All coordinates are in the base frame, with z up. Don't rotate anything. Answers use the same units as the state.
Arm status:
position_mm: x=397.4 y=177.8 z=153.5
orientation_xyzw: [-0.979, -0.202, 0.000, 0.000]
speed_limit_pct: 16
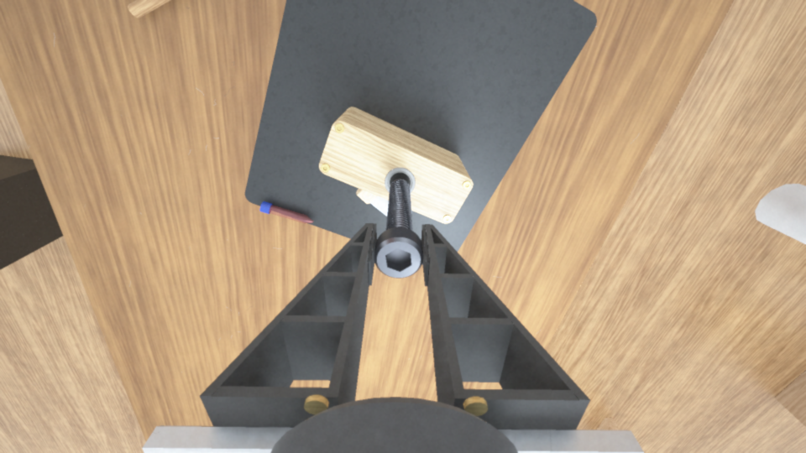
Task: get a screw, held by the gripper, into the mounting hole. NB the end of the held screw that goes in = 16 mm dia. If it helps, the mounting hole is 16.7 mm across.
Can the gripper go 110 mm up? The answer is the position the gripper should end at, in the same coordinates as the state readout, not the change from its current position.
x=397.4 y=177.8 z=263.5
